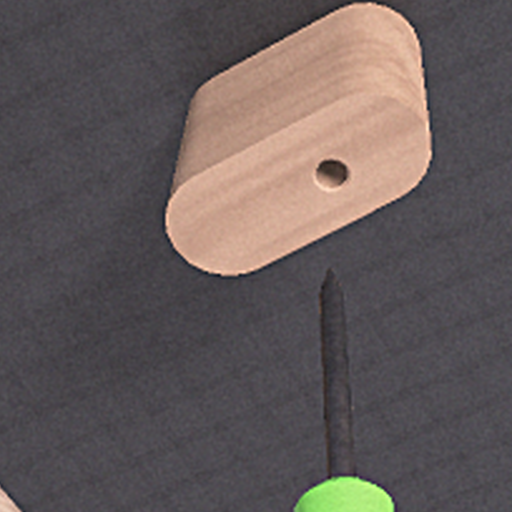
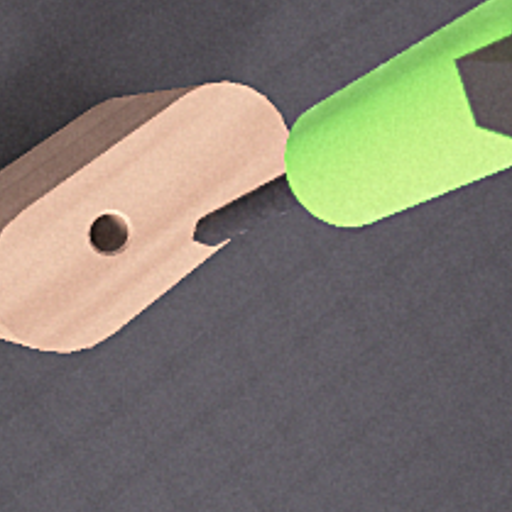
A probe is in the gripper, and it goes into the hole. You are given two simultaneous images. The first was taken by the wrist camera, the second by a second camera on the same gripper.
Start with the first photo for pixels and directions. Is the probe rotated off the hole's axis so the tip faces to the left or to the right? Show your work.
Tip at [329, 269]
30 mm back along its center line: [339, 437]
If it were straight, that would be at [327, 402]
The difference has a component of 12.6 px to the right
At about 8.05 px/mm, that's 12.6 / 8.05 = 1.6 mm
Its back end leans asin(1.6 / 30) = 3° that way, so its tip points to the left
So: left

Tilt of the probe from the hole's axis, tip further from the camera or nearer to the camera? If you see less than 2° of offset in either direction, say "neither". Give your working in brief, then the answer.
If it were straight, the probe would be seen about 33° from end-on
It's seen about 45° from end-on
Its back end leans 45 - 33 = 12° further from the camera, so its tip points nearer to the camera
So: nearer
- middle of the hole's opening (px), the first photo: [331, 175]
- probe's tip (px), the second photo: [194, 238]
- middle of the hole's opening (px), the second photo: [110, 232]
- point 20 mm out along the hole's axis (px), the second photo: [170, 236]
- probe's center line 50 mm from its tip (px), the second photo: [390, 140]
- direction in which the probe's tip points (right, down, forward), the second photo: [-0.55, 0.25, 0.80]
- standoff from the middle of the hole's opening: 27.1 mm
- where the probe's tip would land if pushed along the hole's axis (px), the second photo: [110, 232]
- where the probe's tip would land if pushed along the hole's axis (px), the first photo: [331, 175]
